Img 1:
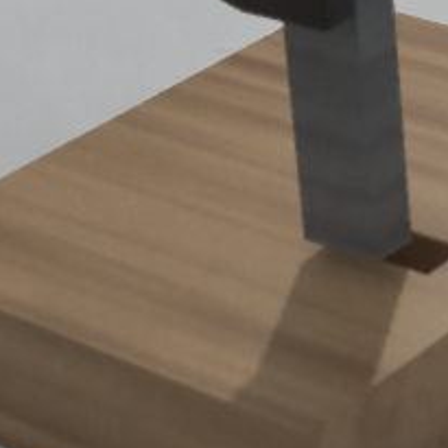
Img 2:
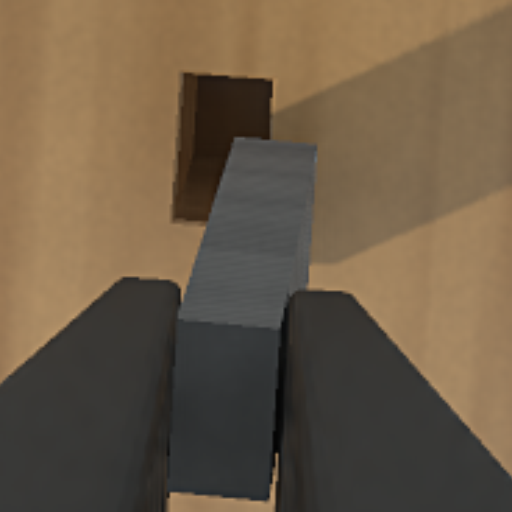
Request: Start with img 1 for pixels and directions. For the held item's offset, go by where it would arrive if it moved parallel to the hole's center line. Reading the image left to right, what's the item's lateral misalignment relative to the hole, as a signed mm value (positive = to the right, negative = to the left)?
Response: -4 mm
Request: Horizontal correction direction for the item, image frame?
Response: right
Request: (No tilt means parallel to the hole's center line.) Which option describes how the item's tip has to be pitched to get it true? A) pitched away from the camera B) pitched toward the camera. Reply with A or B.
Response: A
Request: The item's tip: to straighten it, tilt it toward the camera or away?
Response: Away, by 3°.
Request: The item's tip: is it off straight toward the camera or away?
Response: Toward, by 3°.
